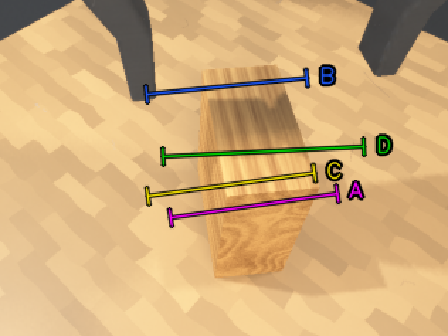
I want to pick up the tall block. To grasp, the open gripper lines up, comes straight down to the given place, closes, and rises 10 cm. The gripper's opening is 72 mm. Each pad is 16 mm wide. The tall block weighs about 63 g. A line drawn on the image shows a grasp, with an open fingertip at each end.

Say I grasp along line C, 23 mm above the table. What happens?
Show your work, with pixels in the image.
Open fingertips: [147, 196] and [314, 173]
Way in: clear.
The fingers overlap it by 43 mm from their tips.
Width at the pads: 28 mm
Once gripped, the pads press on it head-on.
Weight: about 63 g
Center of mass: [244, 176], 3 mm horizontally from the middle of where it's gripped
The pads can hold that.
Answer: It's held firmly, and lifts cleanly.
